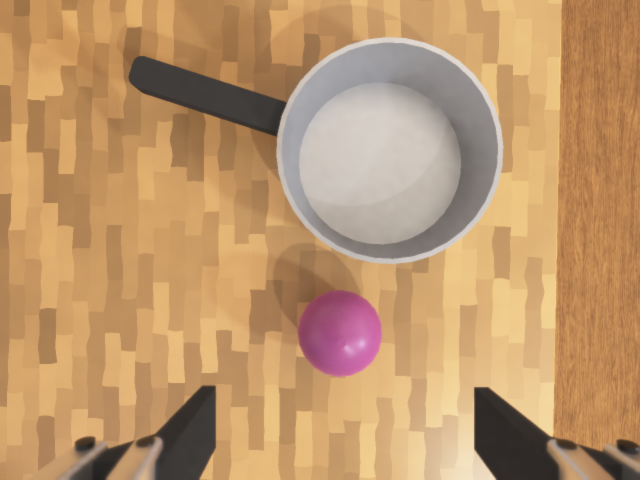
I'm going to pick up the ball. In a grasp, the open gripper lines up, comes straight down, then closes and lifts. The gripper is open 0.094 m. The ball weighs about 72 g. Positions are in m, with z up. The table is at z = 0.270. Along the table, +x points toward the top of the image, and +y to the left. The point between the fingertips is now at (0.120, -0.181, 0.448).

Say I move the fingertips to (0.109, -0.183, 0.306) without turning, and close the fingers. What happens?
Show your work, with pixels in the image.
Open fingertips: (270, 344) and (402, 344)
Their height above the table: 0.036 m
Way in: clear.
The fingers overlap it by 0.025 m from their tips.
Width at the pads: 0.059 m
Once gripped, the pads press on it about 10° from head-on.
Weight: about 72 g
Center of mass: (339, 332), 0.008 m horizontally from the middle of where it's gripped
The pads can hold that.
Answer: It's held firmly, and lifts cleanly.
